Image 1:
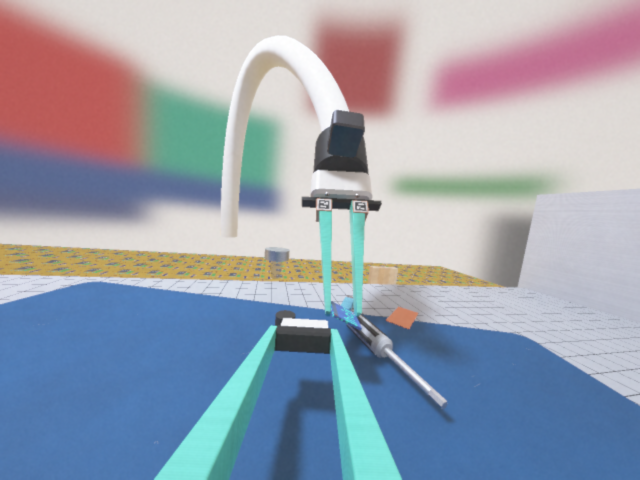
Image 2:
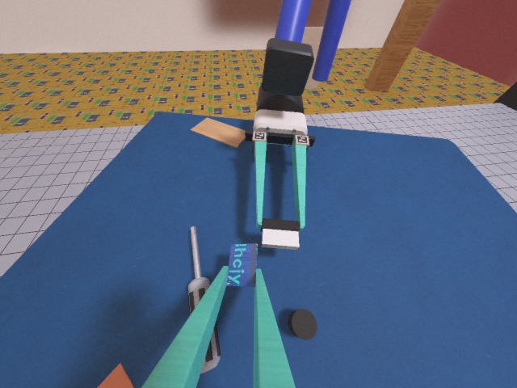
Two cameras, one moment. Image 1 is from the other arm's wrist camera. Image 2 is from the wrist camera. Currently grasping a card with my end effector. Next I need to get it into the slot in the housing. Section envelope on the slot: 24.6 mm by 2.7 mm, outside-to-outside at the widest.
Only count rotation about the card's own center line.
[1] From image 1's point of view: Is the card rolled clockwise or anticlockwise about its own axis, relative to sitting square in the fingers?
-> Clockwise
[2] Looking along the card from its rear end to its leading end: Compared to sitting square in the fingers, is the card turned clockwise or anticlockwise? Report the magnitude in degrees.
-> Anticlockwise, 24.5°
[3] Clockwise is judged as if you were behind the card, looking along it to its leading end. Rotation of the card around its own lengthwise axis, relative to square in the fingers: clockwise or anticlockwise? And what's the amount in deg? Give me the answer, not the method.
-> Anticlockwise, 24.5°
